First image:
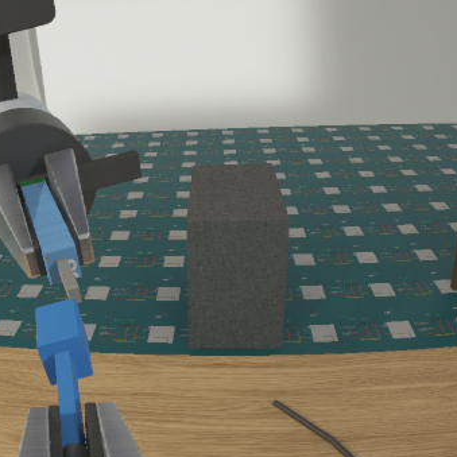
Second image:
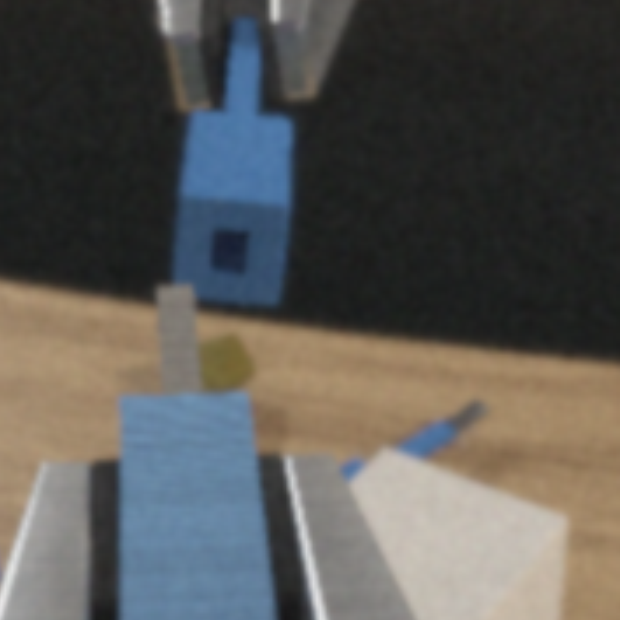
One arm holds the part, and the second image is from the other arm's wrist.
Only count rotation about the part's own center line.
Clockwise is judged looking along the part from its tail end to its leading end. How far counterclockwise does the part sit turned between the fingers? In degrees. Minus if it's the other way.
13
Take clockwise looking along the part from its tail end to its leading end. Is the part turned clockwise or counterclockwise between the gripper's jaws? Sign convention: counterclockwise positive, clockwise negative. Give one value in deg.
13
